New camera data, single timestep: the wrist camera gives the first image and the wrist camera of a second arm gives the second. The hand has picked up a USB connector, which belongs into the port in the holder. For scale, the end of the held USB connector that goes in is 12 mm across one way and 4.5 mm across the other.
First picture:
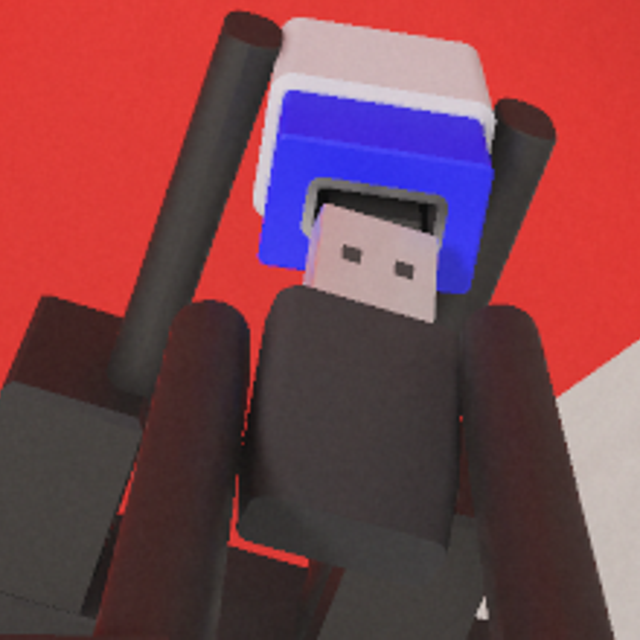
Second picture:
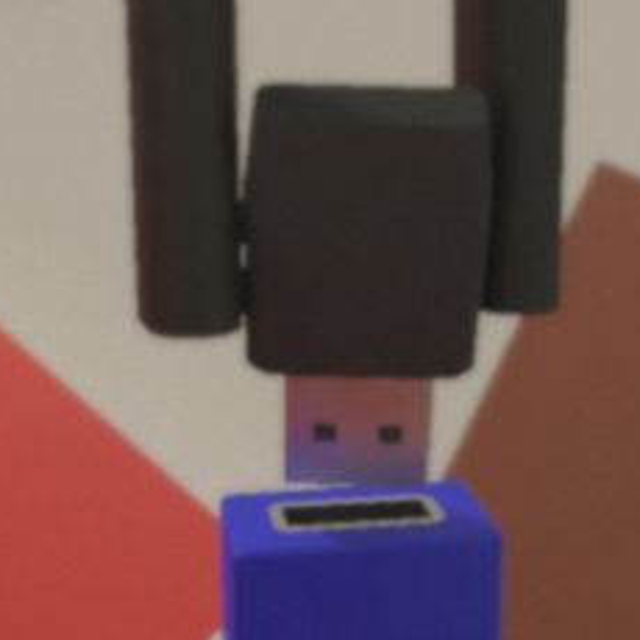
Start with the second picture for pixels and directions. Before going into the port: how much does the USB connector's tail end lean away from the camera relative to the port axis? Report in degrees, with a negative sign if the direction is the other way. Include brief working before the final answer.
If it were straight, the USB connector would be seen about 72° from end-on
It's seen about 51° from end-on
Its tail end leans 72 - 51 = 21° nearer to the camera, so its tip points further from the camera
So: -21
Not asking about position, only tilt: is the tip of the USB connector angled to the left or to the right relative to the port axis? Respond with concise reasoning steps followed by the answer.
Tip at [355, 470]
30 mm back along its center line: [367, 147]
If it were straight, that would be at [354, 110]
The difference has a component of 12.4 px to the right
At about 13.21 px/mm, that's 12.4 / 13.21 = 0.9 mm
Its tail end leans asin(0.9 / 30) = 2° that way, so its tip points to the left
So: Left
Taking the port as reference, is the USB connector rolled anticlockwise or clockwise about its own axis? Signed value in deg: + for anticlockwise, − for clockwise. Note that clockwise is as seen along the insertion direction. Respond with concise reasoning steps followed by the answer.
Across its tip, its midline runs from [284, 468] to [426, 472]
Matched to the port, that would run from [284, 476] to [425, 464]
So it's rolled about 10° clockwise
So: -10
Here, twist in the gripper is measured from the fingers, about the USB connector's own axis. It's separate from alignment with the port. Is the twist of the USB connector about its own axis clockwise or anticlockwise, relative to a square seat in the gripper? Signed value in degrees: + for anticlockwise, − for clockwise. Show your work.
Across its tip, its midline runs from [284, 468] to [426, 472]
Square in the fingers, that would run from [286, 482] to [422, 458]
So it's rolled about 18° clockwise
So: -18
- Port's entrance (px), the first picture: [374, 216]
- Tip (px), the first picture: [375, 233]
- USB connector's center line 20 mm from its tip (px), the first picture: [356, 402]
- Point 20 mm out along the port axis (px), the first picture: [377, 315]
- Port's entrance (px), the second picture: [356, 513]
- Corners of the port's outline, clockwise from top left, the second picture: [280, 507], [420, 499], [433, 518], [287, 527]
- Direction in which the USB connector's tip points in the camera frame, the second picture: [-0.02, 0.83, 0.55]
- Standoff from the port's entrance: 3.8 mm
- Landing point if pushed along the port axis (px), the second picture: [355, 512]
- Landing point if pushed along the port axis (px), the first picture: [374, 216]
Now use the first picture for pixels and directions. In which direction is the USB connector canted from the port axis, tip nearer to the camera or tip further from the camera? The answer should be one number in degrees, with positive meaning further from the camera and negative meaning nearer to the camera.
-21
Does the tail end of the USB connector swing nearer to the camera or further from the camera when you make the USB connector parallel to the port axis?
Nearer
